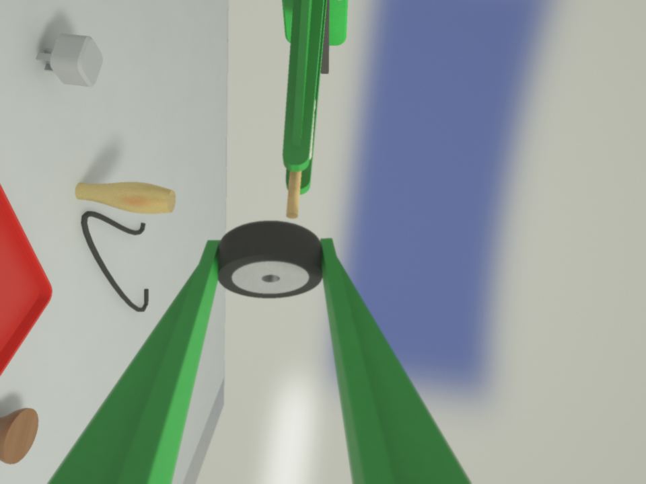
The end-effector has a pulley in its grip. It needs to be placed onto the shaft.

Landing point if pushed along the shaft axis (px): [274, 210]
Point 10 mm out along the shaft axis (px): [289, 241]
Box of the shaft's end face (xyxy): [286, 212, 297, 218]
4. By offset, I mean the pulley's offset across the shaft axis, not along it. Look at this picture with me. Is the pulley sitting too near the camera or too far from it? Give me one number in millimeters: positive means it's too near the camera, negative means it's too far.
+2.4 mm
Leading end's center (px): [270, 245]
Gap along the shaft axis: 13.2 mm
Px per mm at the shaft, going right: 2.9
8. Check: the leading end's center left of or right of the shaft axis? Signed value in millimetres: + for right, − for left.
-6.1
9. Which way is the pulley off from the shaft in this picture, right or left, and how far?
Left, 6.1 mm
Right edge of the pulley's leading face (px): [320, 245]
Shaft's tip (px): [292, 215]
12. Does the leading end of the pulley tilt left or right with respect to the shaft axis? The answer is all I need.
Left
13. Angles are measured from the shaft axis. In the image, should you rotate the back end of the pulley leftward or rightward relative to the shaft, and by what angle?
Leftward, 5°
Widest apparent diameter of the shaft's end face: 12 px
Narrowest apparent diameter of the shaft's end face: 6 px
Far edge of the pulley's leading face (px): [269, 267]
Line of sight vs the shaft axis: 59°
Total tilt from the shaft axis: 5°
